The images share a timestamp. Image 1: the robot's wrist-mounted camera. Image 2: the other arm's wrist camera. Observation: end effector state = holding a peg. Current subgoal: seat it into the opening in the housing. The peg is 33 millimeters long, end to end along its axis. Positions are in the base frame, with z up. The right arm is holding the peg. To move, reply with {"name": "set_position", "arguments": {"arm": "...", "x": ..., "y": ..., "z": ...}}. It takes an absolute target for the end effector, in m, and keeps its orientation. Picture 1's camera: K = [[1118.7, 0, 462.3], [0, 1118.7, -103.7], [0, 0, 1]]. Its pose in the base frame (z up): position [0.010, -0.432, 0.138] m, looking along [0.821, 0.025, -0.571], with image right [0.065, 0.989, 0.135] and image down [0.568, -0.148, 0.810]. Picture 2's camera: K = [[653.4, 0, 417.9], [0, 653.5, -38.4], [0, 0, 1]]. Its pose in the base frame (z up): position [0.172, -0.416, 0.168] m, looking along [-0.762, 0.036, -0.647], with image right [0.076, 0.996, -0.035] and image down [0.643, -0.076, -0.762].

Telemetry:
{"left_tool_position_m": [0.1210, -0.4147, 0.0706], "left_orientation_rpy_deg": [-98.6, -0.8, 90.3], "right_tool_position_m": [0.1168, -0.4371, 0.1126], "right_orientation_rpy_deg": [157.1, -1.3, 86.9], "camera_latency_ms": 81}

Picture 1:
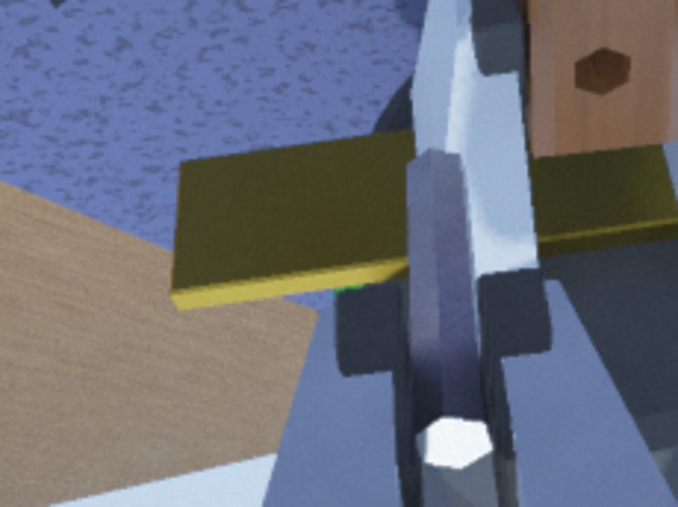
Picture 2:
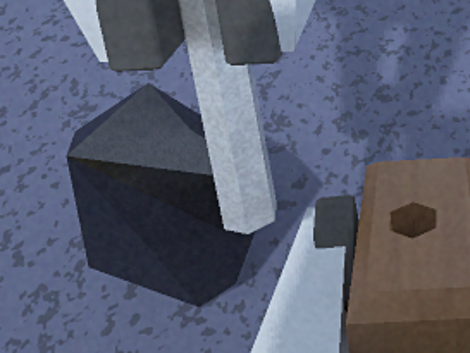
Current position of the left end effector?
[0.1210, -0.4147, 0.0706]
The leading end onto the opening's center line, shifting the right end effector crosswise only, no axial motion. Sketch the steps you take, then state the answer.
Now at [0.1168, -0.4371, 0.1126]
Move by [-0.0044, 0.0202, -0.0019]
x: 0.1168 - 0.0044 = 0.1124
y: -0.4371 + 0.0202 = -0.4169
z: 0.1126 - 0.0019 = 0.1107
=> {"name": "set_position", "arguments": {"arm": "right", "x": 0.1124, "y": -0.4169, "z": 0.1107}}
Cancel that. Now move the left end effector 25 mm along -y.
{"name": "set_position", "arguments": {"arm": "left", "x": 0.1210, "y": -0.4397, "z": 0.0706}}
